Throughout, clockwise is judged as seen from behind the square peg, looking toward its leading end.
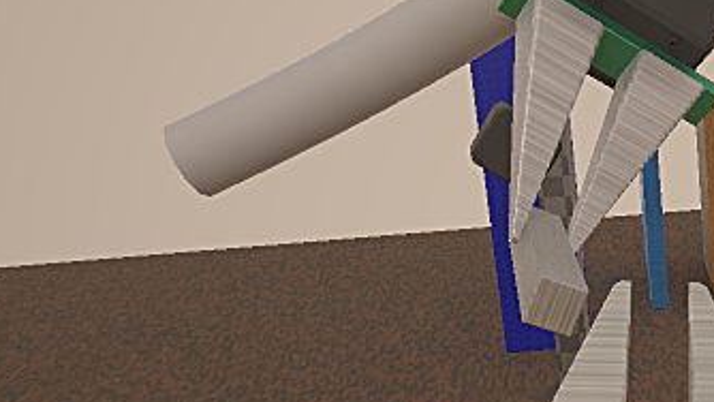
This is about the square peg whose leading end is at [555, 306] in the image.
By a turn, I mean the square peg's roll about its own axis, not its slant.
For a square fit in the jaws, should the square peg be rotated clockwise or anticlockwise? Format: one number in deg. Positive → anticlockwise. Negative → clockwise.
+9
